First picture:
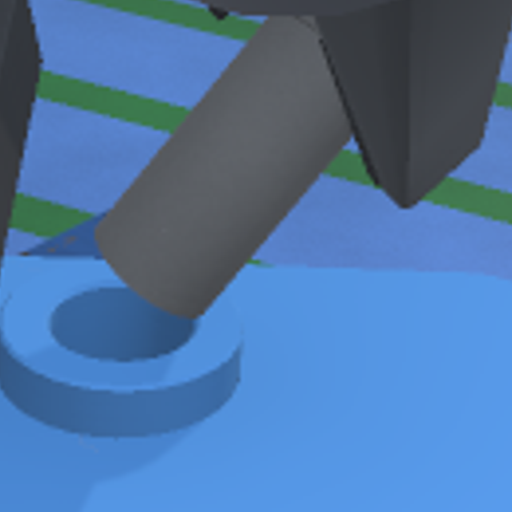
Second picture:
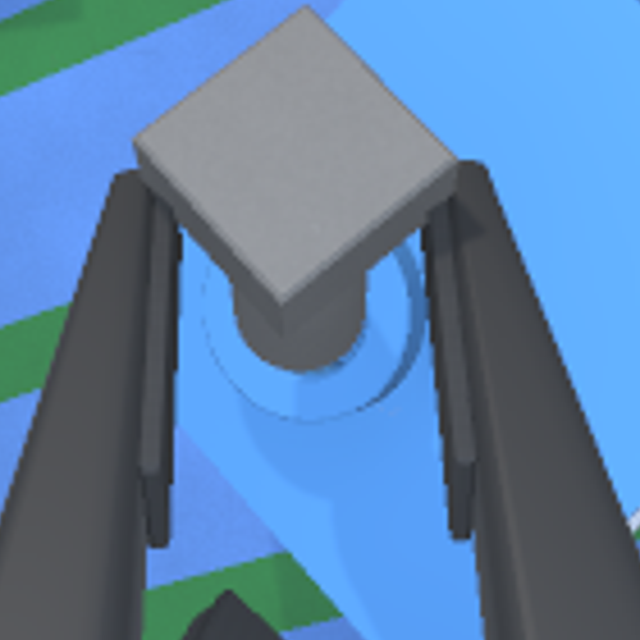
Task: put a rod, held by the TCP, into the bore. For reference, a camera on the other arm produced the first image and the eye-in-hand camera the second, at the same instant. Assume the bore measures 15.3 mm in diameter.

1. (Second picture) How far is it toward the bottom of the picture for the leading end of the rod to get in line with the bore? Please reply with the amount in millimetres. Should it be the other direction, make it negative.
0.3
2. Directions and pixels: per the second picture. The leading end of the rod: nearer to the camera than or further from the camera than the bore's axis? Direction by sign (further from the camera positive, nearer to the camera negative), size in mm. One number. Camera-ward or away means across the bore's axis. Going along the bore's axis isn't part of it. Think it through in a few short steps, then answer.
The second picture: tip at (299, 308), bore at (301, 310)
The first picture: tip at (151, 268), bore at (121, 319)
Let g be the gap along the axis, d the offset away from the second picture's camera, and s the offset downward in the second picture
s ≈ -0.3 mm
In the second picture it looks 0.2 mm out along the axis: 0.42 g + 0.91 d = 0.2
In the first picture it looks 5.3 mm out along the axis: 0.85 g + 0.26 d - 0.45 s = 5.3
Solving: g = 7.0 mm, d = -3.0 mm
Final answer: -3.0
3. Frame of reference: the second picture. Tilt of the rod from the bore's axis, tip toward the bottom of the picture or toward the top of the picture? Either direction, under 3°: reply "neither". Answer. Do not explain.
Down
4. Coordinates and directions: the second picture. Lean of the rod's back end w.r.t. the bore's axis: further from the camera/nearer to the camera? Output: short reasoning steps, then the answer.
Tip at (299, 308)
30 mm back along its center line: (296, 209)
If it were straight, that would be at (174, 341)
The difference has a component of 128.9 px nearer to the camera
At about 9.35 px/mm, that's 128.9 / 9.35 = 13.8 mm
Its back end leans asin(13.8 / 30) = 27° that way, so its tip points further from the camera
Final answer: Nearer
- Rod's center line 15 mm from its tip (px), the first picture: (238, 164)
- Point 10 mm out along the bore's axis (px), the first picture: (126, 236)
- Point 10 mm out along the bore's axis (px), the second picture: (265, 320)
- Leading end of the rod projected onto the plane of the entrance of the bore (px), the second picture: (324, 301)
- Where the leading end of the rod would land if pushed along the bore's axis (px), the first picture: (147, 325)
